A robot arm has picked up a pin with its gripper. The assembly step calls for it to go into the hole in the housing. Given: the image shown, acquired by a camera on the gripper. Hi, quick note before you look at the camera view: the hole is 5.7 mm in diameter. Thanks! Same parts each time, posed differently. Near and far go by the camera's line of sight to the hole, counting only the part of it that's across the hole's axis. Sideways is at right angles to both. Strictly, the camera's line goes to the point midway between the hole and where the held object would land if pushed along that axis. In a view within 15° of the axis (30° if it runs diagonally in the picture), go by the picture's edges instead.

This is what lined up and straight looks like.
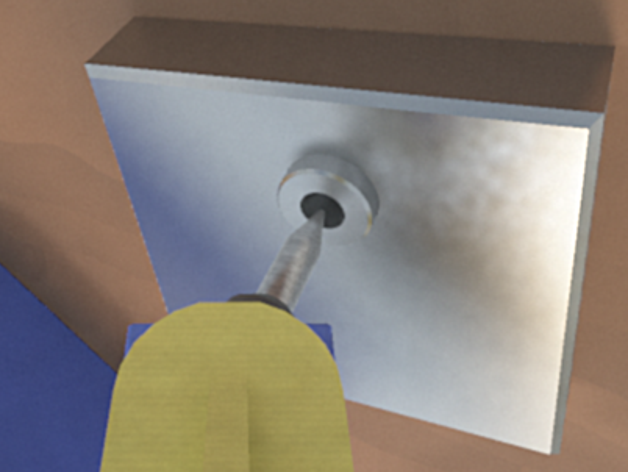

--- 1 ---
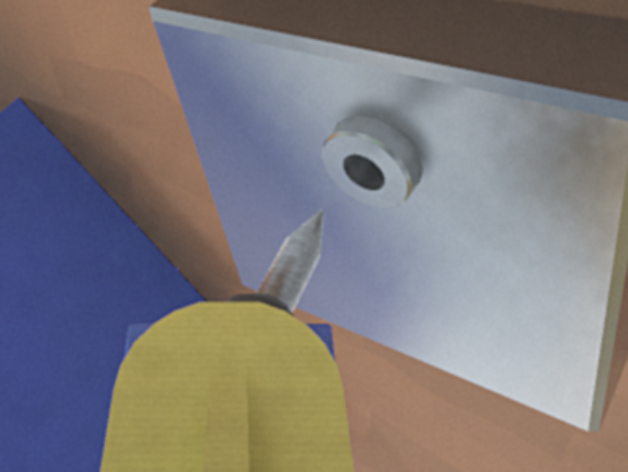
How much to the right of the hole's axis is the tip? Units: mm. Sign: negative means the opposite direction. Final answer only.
-1.2

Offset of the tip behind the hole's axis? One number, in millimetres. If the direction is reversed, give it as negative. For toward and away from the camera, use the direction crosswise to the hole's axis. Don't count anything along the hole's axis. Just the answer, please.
3.3

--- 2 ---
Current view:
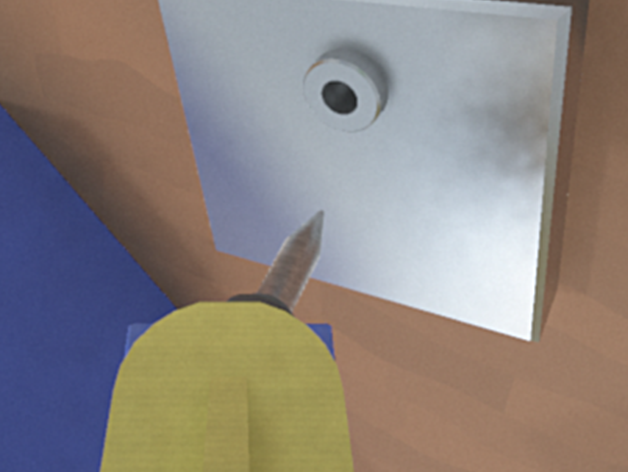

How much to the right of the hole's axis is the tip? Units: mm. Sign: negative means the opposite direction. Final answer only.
7.1

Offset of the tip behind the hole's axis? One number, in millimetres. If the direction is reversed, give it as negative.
-3.4

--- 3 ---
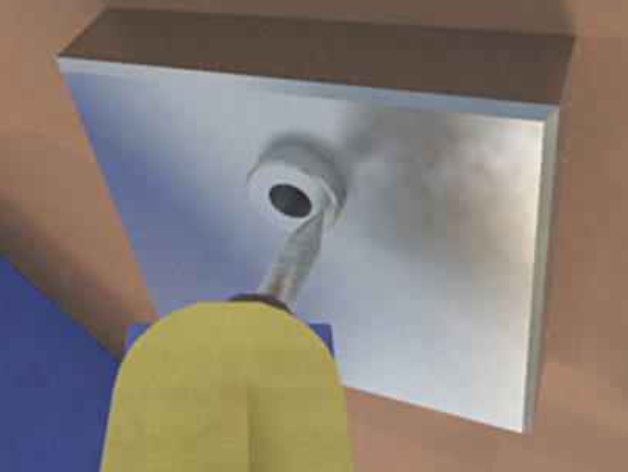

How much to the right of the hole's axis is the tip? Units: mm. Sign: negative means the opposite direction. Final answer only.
3.9

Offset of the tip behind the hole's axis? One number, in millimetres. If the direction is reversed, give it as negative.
-1.2

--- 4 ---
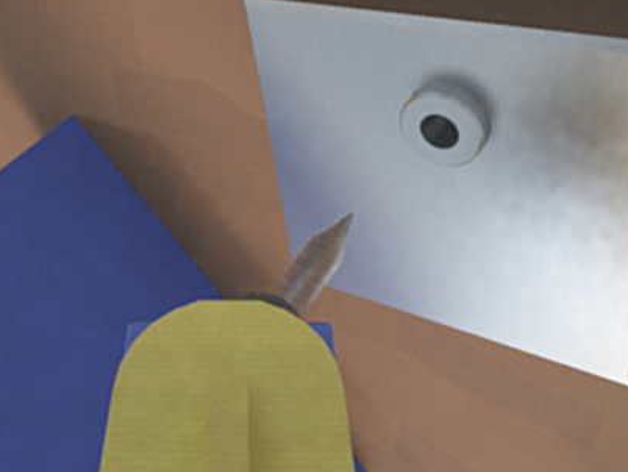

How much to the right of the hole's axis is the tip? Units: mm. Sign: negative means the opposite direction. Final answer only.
-2.5

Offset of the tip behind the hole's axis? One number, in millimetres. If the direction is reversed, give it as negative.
-2.5

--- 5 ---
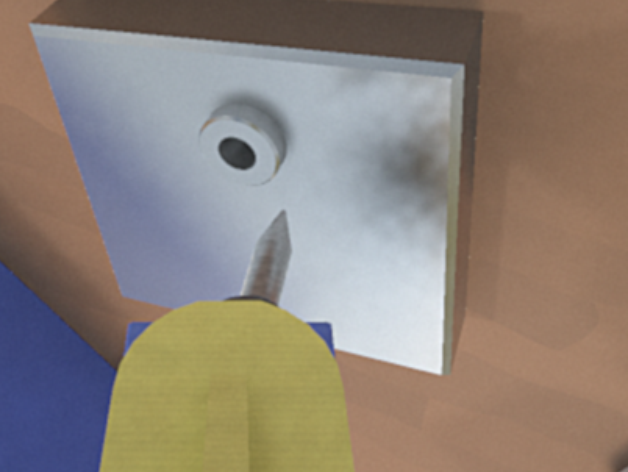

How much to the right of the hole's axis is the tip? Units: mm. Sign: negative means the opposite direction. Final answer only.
8.9

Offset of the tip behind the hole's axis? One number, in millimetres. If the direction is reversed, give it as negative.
-5.6
